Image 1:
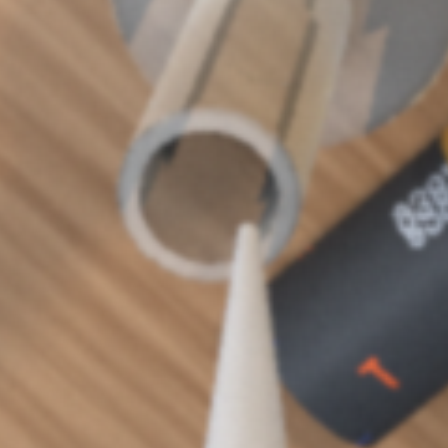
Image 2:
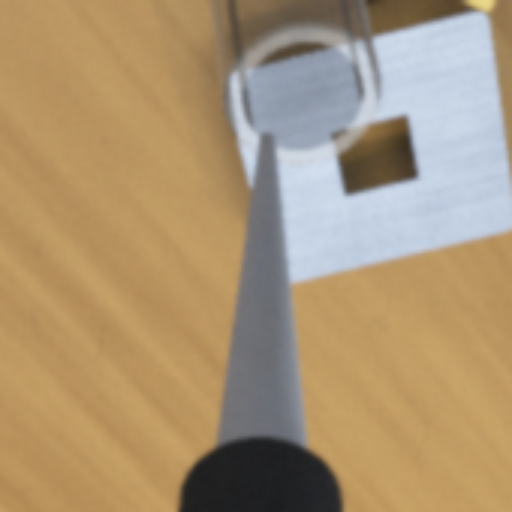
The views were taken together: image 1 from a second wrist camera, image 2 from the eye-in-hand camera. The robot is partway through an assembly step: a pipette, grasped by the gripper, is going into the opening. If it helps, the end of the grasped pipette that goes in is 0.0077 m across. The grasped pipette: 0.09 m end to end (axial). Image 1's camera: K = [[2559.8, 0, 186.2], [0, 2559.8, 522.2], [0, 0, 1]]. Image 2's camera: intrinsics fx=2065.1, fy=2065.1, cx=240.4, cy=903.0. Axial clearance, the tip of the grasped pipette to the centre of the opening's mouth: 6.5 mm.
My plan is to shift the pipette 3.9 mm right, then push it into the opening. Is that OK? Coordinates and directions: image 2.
Not yet. Swing the pipette's rear end 5° right and 7° to the far side, pivoting on its tip. Then make that move, and push it straight in.
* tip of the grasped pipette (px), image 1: (248, 232)
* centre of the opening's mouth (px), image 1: (208, 198)
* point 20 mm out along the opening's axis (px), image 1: (174, 295)
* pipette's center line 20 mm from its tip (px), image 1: (247, 362)
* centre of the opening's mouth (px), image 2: (303, 97)
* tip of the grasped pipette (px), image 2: (267, 140)
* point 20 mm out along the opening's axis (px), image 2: (327, 235)
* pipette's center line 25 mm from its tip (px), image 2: (264, 298)
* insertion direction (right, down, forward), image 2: [-0.09, -0.82, 0.57]
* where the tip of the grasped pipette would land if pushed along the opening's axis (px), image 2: (260, 97)
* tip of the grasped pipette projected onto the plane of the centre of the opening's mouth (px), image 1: (257, 202)
